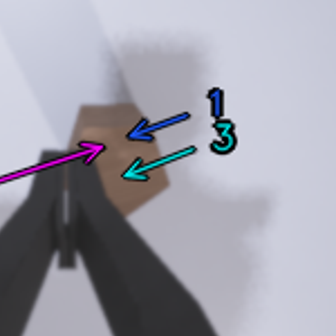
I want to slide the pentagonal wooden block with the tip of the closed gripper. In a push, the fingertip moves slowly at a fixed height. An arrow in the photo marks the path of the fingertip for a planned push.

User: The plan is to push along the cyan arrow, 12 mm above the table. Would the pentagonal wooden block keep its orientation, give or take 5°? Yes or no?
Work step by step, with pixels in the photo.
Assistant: The push goes from (193, 149) to (125, 175).
In the photo, it goes mostly left.
The center of mass is at (112, 154). Projected to the push's height, it's at (110, 148).
The push's line passes below the center of mass.
Pushing left, below the center of mass, turns it clockwise.
Answer: No
